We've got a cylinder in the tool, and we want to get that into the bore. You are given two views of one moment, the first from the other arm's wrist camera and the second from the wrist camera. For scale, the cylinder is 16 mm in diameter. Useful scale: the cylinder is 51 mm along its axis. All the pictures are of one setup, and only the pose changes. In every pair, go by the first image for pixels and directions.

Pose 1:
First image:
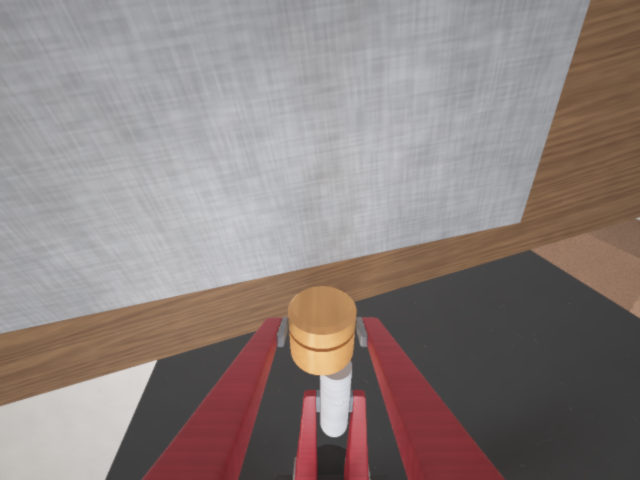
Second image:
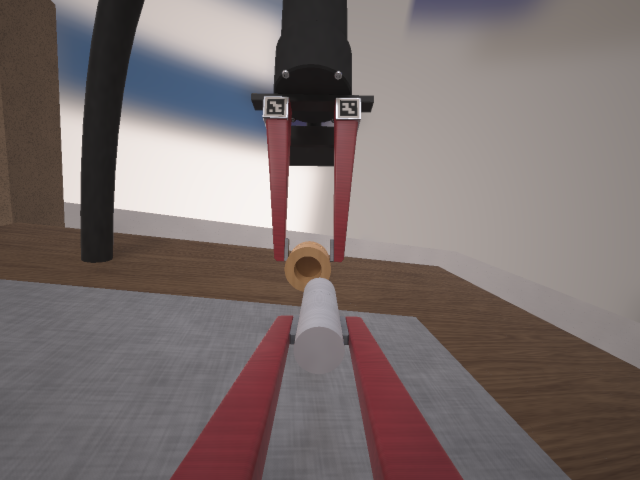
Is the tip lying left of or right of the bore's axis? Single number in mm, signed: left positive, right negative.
-6.8

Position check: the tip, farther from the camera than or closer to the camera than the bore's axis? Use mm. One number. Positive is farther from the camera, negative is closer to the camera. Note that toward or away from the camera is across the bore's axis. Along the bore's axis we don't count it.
+6.6

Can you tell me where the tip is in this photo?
[336, 365]

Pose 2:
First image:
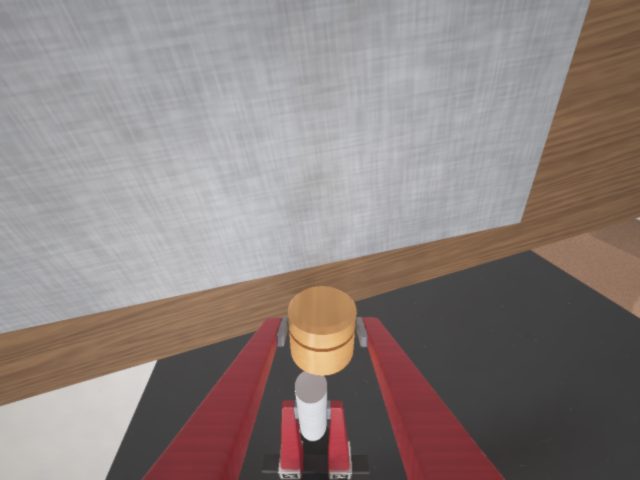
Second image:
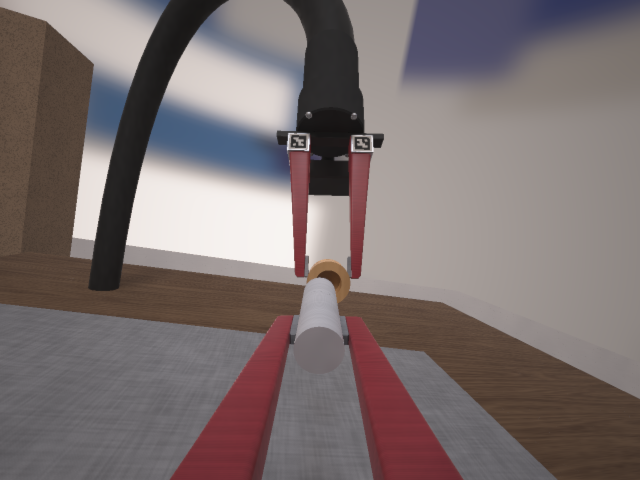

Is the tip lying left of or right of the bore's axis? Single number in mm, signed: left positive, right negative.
+5.4

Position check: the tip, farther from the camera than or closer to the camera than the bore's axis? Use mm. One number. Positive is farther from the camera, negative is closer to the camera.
+0.4

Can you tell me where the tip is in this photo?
[310, 385]
